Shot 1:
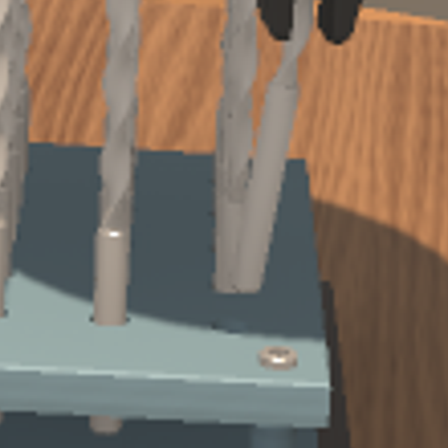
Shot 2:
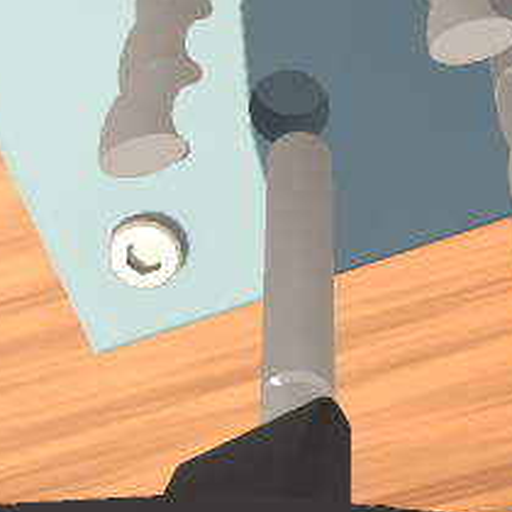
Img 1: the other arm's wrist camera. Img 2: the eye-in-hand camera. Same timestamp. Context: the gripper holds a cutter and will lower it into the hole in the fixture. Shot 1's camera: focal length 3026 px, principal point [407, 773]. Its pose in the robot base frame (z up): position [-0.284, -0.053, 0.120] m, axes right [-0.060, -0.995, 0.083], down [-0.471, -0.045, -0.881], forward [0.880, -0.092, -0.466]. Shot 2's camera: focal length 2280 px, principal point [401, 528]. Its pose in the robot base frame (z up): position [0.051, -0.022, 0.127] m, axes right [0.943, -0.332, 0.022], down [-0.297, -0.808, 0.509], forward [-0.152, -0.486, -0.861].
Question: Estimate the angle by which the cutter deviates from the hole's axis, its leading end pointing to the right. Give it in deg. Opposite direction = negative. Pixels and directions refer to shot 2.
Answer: -1

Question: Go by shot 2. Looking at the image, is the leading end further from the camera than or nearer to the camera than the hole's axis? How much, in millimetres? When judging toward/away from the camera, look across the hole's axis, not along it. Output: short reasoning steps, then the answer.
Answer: Shot 2: leading end at [299, 157], hole at [289, 108]
Shot 1: leading end at [244, 288], hole at [230, 326]
Let g be the gap along the axis, d the offset away from shot 2's camera, and s the offset to the right in shot 2
s ≈ 0.7 mm
In shot 2 it looks 2.6 mm out along the axis: 0.35 g + 0.94 d - 0.01 s = 2.6
In shot 1 it looks 4.2 mm out along the axis: 0.94 g - 0.13 d + 0.31 s = 4.2
Solving: g = 4.4 mm, d = 1.1 mm
Final answer: further, 1.1 mm

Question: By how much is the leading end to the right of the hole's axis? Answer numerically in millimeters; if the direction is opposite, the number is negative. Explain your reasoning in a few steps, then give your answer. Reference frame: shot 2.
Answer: Leading end at [299, 157], hole at [289, 108]
Gap along the axis ≈ 4.4 mm
Pushed straight in, it lands at [300, 128]
Its miss has a component of 12.6 px to the right
Scale that way ≈ 18.04 px/mm
Offset = 12.6 / 18.04 = 0.7 mm
Final answer: 0.7

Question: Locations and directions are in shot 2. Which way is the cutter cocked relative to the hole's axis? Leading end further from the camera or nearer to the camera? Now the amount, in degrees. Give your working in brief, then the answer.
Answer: Leading end at [299, 157]
20 mm back along its center line: [298, 364]
If it were straight, that would be at [292, 316]
The difference has a component of 49.4 px further from the camera
At about 19.29 px/mm, that's 49.4 / 19.29 = 2.6 mm
Its tail end leans asin(2.6 / 20) = 7° that way, so its leading end points nearer to the camera
Final answer: nearer, 7°

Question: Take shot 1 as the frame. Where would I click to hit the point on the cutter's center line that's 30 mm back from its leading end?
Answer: [296, 22]

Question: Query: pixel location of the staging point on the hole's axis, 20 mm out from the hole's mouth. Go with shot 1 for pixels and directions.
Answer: [240, 148]

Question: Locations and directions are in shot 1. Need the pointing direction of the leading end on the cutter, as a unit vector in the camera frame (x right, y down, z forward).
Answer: [-0.21, 0.85, 0.48]

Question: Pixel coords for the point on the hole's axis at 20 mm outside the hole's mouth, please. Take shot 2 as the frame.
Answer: [280, 254]

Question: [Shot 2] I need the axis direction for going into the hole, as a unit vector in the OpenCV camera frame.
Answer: [-0.02, -0.51, 0.86]

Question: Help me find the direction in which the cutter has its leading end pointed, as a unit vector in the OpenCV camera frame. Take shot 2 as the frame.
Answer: [-0.03, -0.62, 0.79]

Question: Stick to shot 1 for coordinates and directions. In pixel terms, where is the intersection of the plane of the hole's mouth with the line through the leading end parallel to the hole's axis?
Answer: [242, 326]
